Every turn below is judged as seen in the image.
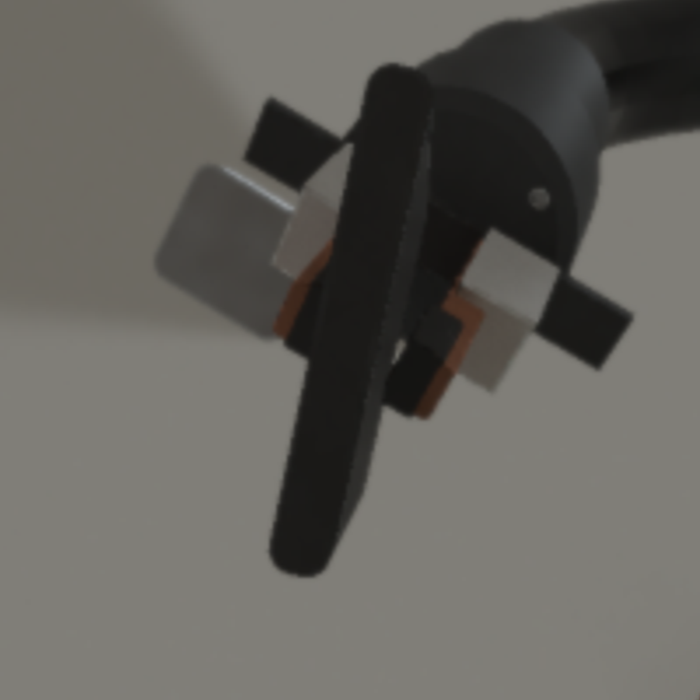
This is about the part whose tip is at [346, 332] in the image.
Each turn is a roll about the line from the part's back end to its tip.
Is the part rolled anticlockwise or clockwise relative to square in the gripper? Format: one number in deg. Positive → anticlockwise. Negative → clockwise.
17
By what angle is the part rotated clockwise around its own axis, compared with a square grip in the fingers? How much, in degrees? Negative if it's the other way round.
-17
